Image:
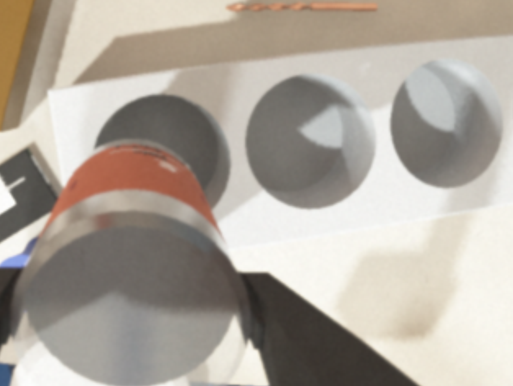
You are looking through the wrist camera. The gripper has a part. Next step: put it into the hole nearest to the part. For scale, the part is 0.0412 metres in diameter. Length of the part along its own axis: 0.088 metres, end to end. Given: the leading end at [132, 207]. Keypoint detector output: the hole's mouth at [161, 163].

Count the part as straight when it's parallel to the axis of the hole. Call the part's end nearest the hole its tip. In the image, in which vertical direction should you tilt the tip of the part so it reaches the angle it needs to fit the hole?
Down
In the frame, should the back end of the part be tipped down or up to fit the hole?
up
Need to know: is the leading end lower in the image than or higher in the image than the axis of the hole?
lower
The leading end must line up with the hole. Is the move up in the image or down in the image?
up
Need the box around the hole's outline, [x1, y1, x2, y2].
[92, 93, 231, 232]
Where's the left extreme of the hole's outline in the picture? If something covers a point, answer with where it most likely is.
[92, 164]
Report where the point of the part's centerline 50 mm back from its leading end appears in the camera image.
[131, 261]
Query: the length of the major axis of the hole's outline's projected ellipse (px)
139 px
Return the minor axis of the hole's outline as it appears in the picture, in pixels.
137 px
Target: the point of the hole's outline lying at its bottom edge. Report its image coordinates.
[161, 232]
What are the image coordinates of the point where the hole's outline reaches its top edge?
[161, 93]
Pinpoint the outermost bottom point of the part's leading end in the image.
[133, 267]
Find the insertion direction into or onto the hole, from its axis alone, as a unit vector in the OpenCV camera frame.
[-0.01, -0.17, 0.99]
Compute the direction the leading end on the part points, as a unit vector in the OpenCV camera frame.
[-0.04, -0.24, 0.97]
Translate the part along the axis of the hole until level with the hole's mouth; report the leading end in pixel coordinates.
[133, 203]
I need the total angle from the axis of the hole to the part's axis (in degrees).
4.3°
